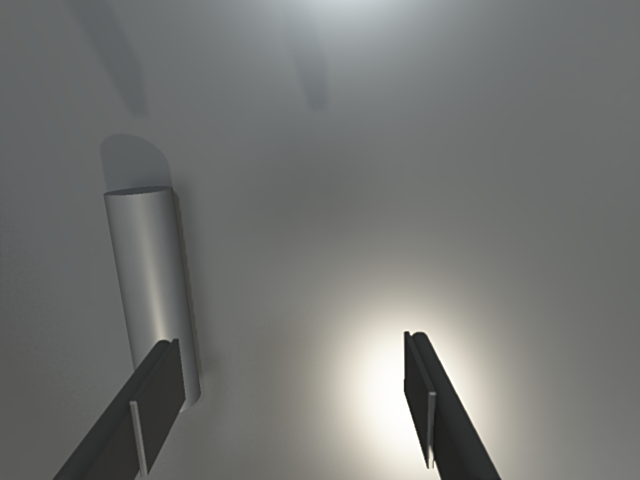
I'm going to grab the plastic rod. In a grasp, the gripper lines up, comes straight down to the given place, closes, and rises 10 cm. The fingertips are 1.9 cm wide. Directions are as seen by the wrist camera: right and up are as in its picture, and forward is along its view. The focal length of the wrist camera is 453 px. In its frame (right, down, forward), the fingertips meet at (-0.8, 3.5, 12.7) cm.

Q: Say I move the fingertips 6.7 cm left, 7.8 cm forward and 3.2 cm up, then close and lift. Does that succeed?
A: Yes.
